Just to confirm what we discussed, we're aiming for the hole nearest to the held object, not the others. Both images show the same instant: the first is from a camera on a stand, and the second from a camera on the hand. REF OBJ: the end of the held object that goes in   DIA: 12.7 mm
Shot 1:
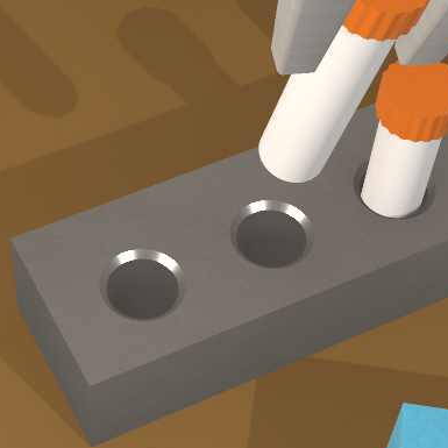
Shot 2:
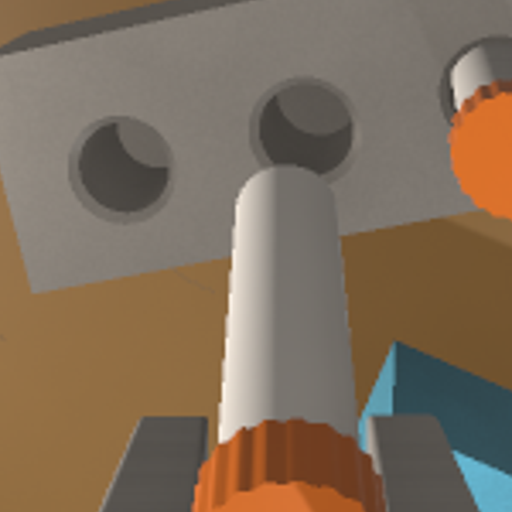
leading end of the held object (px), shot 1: (290, 155)
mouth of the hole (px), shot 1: (272, 234)
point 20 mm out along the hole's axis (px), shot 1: (282, 172)
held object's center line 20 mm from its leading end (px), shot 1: (321, 96)
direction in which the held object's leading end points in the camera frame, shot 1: [-0.19, 0.39, 0.90]
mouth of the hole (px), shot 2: (305, 133)
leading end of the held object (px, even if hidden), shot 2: (286, 207)
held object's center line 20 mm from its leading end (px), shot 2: (287, 302)
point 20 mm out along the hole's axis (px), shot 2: (290, 175)
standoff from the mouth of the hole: 2.70 cm
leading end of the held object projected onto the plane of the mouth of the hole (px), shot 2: (306, 144)
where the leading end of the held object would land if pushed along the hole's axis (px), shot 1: (275, 240)
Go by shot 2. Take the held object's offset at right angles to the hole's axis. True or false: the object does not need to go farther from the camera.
True
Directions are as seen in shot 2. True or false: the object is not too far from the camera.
False
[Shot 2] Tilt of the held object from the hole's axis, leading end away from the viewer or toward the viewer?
toward
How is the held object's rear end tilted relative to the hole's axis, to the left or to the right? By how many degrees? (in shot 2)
9° right
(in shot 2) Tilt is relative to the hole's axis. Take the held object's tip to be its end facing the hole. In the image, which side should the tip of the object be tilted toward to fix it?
Right
